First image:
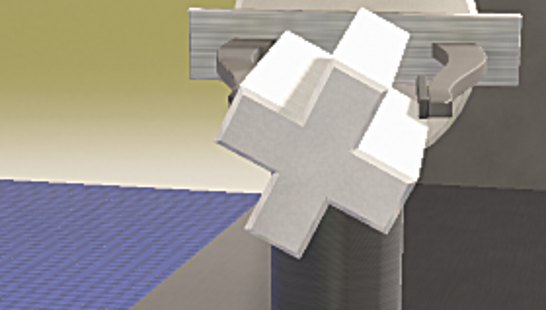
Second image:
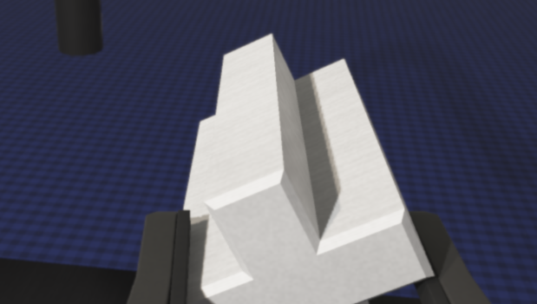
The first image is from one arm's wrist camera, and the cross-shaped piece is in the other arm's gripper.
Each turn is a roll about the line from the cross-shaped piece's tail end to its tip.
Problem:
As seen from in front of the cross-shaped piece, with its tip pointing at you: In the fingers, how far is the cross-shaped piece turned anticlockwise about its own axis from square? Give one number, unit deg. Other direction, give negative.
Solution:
-26.8

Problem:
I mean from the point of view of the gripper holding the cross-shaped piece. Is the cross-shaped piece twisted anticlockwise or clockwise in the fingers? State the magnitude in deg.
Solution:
26.8 deg anticlockwise

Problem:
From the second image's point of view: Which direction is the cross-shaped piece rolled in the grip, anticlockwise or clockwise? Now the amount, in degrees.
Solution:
26.8 deg anticlockwise

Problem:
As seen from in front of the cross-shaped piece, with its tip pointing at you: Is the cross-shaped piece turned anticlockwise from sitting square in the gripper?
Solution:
no
